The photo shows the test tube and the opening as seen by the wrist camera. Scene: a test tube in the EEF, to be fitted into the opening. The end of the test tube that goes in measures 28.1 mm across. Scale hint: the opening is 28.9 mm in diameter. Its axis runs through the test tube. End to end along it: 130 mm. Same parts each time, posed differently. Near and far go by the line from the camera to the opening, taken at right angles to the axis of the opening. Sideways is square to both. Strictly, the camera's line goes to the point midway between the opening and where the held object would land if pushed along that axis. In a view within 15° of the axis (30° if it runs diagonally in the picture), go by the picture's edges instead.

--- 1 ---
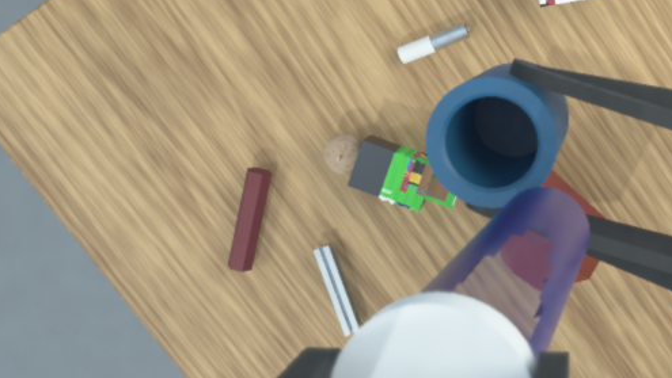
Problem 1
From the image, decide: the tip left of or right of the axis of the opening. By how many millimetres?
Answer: right, 17 mm
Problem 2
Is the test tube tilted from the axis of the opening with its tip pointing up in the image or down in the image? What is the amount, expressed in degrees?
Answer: down, 2 degrees
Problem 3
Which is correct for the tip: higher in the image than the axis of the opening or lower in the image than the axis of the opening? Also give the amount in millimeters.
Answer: lower, 25 mm
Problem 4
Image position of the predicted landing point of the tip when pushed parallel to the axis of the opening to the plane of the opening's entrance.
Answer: (546, 224)

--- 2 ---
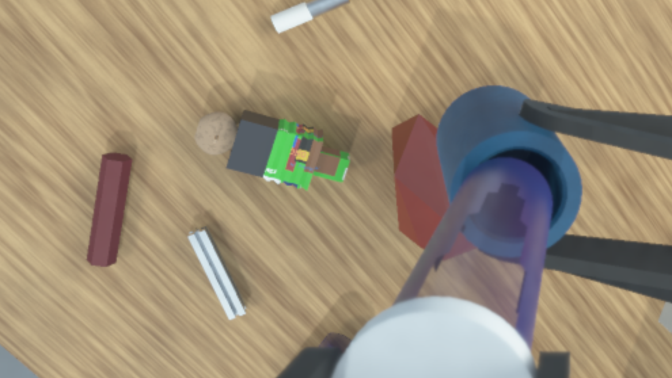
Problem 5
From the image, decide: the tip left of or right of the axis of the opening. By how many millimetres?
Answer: left, 4 mm
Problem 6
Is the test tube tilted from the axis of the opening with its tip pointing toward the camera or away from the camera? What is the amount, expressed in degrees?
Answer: away, 10 degrees
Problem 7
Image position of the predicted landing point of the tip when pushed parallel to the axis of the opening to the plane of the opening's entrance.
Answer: (503, 198)

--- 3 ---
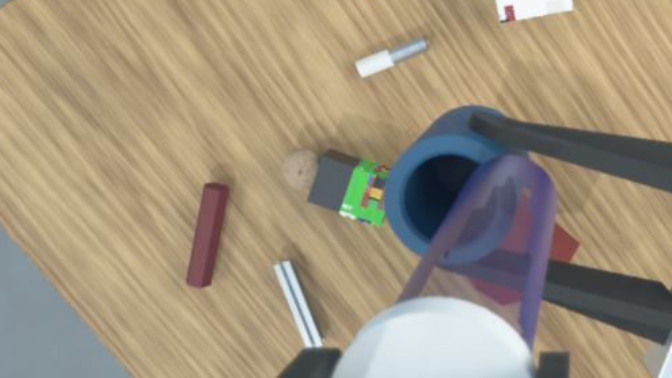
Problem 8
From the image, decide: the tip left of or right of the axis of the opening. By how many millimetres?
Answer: right, 17 mm
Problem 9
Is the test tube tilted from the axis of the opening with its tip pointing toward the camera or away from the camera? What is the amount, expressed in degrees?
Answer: toward, 1 degree
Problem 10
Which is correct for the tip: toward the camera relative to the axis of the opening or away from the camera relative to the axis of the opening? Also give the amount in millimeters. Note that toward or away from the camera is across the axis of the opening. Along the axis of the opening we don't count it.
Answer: toward, 9 mm
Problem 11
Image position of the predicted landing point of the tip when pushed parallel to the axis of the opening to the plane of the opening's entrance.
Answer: (512, 195)

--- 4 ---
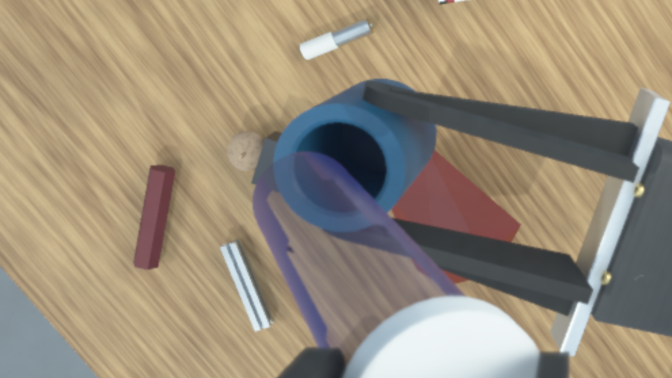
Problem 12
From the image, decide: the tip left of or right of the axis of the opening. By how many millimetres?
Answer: left, 4 mm
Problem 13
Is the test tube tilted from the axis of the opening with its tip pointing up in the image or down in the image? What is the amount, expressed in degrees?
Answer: up, 2 degrees
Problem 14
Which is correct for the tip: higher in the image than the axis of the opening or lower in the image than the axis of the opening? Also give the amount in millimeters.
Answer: lower, 4 mm
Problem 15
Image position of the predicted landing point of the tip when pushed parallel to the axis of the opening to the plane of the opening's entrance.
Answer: (326, 179)

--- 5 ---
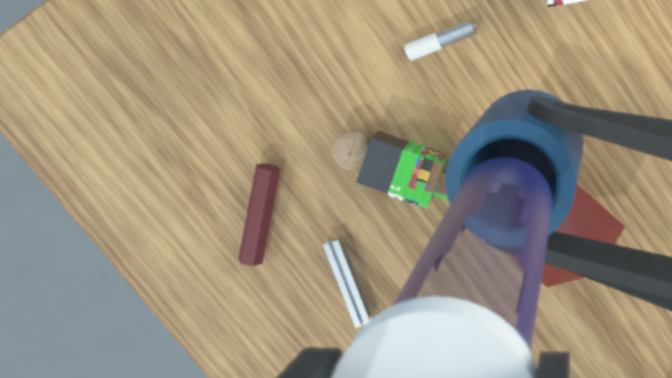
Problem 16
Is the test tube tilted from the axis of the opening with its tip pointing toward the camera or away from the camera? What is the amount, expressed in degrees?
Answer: away, 2 degrees
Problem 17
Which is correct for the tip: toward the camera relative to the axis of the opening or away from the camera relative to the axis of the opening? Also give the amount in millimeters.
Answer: away, 3 mm
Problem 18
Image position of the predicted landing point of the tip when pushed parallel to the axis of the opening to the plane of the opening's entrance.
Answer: (510, 192)

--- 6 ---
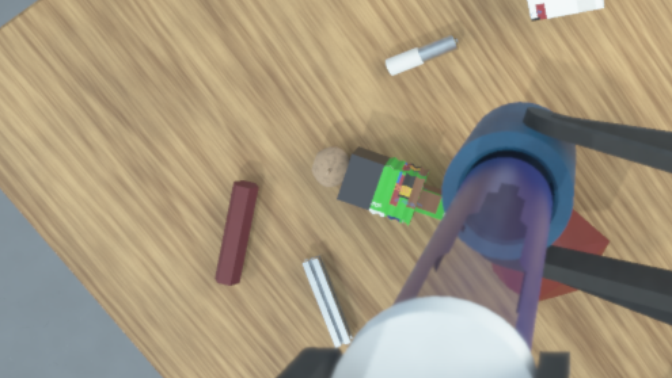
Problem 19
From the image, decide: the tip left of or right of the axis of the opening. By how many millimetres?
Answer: 0 mm
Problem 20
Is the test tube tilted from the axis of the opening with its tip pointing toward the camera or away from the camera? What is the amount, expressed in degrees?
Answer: 0 degrees
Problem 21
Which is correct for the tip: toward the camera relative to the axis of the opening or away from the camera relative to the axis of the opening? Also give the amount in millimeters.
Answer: 0 mm
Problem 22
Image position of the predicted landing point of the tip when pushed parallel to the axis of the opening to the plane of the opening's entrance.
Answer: (507, 196)

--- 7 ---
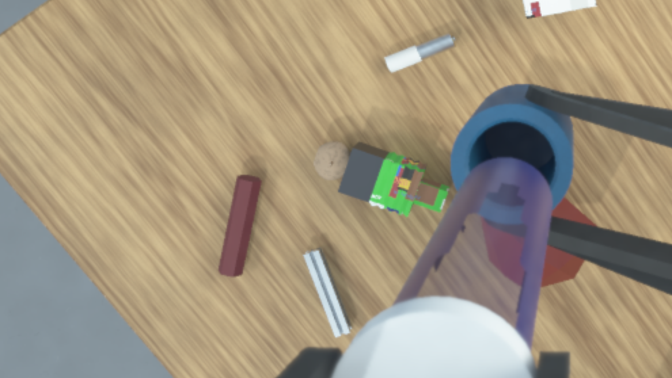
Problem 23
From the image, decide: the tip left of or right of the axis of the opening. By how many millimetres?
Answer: 0 mm
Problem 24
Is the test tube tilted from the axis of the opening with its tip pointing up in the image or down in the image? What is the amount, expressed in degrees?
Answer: up, 1 degree
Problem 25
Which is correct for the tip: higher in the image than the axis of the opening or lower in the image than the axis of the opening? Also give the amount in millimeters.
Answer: lower, 6 mm
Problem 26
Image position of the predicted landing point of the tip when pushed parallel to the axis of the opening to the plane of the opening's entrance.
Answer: (512, 181)

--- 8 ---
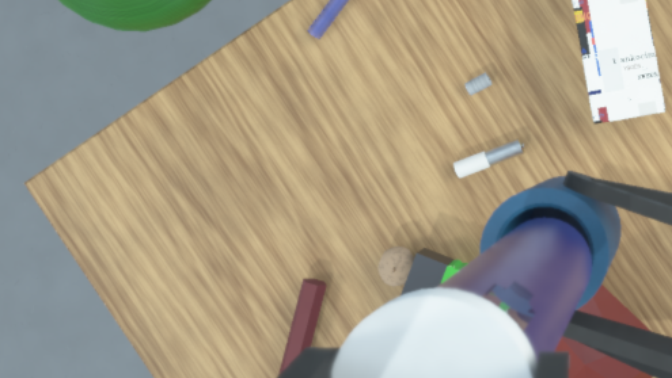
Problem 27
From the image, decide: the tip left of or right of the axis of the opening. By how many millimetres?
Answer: right, 2 mm
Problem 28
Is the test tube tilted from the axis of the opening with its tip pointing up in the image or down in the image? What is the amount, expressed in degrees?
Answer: up, 1 degree
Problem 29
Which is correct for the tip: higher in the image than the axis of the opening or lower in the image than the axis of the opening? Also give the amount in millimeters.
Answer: lower, 2 mm
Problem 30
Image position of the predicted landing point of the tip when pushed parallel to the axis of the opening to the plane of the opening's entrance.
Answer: (550, 259)
